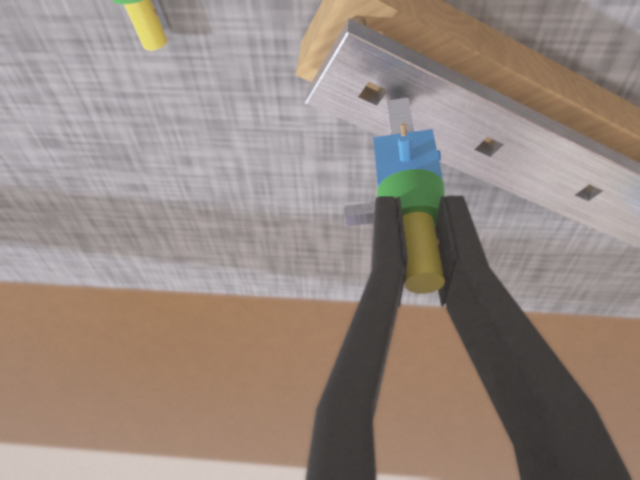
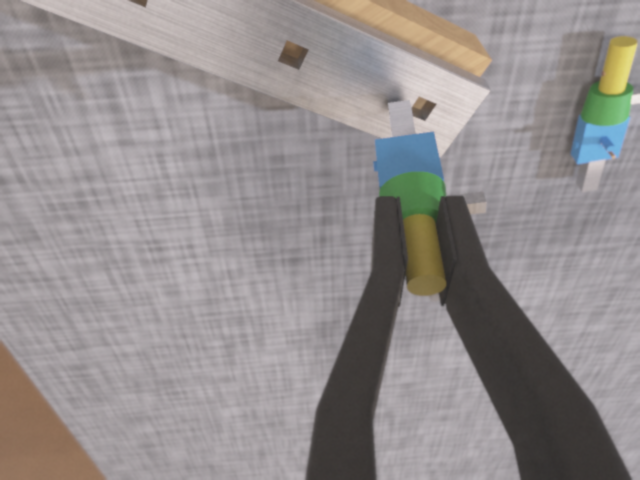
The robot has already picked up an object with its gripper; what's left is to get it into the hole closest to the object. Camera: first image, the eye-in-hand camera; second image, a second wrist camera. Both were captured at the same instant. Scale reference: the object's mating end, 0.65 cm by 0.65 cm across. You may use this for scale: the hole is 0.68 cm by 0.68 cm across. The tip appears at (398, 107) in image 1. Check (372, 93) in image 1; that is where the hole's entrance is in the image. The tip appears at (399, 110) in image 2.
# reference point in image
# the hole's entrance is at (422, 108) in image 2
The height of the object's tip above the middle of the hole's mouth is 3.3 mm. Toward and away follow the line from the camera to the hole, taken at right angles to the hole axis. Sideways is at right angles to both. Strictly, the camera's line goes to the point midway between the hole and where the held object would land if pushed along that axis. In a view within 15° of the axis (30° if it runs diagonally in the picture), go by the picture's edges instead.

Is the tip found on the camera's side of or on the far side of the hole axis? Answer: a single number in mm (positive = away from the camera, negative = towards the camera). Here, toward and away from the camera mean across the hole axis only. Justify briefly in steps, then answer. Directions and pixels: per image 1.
Image 1: tip at (398, 107), hole at (372, 93)
Image 2: tip at (399, 110), hole at (422, 108)
Let g be the gap along the axis, d the offset away from image 1's camera, and s the offset to the right in image 1
s ≈ 7.7 mm
In image 1 it looks 3.9 mm out along the axis: 0.63 g + 0.78 d - 0.03 s = 3.9
In image 2 it looks -2.5 mm out along the axis: 0.56 g - 0.77 d - 0.3 s = -2.5
Solving: g = 3.3 mm, d = 2.6 mm
So: 2.6
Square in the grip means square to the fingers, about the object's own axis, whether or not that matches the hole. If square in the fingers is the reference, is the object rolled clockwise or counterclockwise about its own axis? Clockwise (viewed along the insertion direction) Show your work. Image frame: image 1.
Across its tip, its midline runs from (387, 109) to (409, 106)
Square in the fingers, that would run from (387, 107) to (408, 107)
So it's rolled about 9° counterclockwise
So: Counterclockwise
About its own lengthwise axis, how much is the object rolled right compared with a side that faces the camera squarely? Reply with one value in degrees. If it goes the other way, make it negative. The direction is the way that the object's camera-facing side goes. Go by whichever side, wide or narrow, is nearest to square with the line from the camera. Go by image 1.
3
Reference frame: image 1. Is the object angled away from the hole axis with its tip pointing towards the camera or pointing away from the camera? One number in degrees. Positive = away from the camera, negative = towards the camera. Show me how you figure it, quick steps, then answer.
If it were straight, the object would be seen about 40° from end-on
It's seen about 36° from end-on
Its rear end leans 40 - 36 = 4° towards the camera, so its tip points away from the camera
So: 4
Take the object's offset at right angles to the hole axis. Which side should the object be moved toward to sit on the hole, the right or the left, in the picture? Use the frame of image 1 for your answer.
left
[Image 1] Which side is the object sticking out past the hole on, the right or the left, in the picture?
right
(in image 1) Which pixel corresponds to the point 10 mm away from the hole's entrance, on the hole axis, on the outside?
(371, 116)
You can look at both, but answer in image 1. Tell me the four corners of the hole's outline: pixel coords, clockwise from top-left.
(368, 81), (388, 90), (376, 105), (357, 97)
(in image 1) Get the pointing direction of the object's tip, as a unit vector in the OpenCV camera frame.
[0.00, -0.76, 0.65]
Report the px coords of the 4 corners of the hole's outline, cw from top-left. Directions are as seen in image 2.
(418, 96), (437, 103), (425, 121), (407, 114)
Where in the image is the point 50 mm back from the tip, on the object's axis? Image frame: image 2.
(418, 233)
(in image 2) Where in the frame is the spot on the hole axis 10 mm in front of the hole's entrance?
(429, 126)
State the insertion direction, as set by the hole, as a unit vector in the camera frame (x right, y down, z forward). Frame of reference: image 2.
[-0.08, -0.70, 0.71]
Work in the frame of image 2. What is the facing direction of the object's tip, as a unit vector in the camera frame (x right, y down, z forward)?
[0.00, -0.76, 0.65]
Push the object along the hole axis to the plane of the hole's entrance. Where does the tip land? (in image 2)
(397, 104)
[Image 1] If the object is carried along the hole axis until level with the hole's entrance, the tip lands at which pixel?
(398, 100)
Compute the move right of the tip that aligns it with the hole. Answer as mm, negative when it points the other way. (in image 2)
6.4
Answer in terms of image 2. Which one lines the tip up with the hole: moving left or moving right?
Right
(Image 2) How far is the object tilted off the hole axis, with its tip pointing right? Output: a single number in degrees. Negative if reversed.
6
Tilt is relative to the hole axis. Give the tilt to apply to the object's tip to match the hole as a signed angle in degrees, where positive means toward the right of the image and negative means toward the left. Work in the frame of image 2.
-6°
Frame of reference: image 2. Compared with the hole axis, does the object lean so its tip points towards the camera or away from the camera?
Towards
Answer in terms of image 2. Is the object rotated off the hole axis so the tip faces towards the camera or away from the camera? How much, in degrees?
Towards, 2°
